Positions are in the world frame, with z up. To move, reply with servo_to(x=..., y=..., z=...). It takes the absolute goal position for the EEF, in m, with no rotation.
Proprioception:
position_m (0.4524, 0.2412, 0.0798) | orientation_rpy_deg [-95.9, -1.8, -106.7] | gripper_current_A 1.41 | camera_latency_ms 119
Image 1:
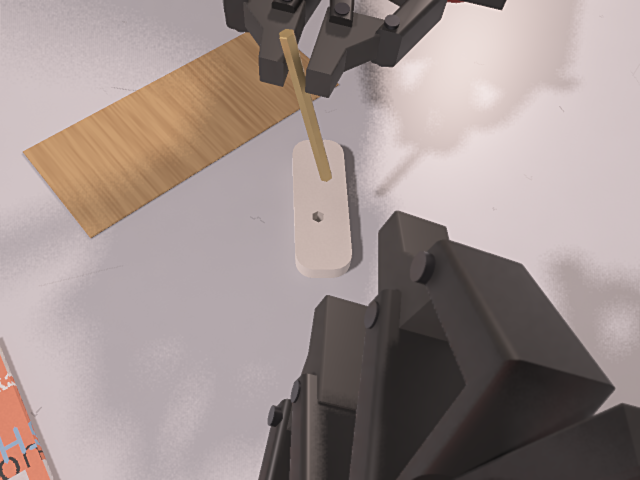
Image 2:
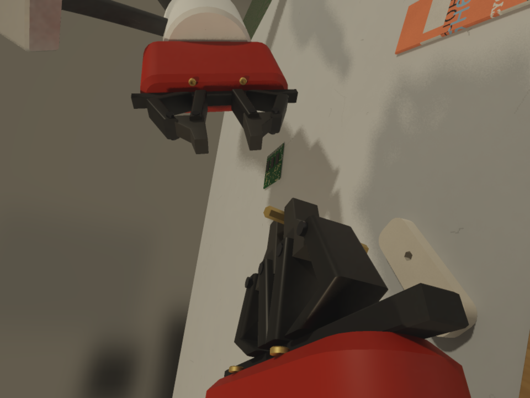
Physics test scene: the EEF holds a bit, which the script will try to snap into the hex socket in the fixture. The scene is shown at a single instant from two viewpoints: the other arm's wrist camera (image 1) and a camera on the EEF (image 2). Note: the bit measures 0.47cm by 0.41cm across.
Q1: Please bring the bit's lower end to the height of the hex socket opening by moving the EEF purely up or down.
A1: servo_to(x=0.4524, y=0.2412, z=0.0534)
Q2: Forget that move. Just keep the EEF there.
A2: servo_to(x=0.4524, y=0.2412, z=0.0798)
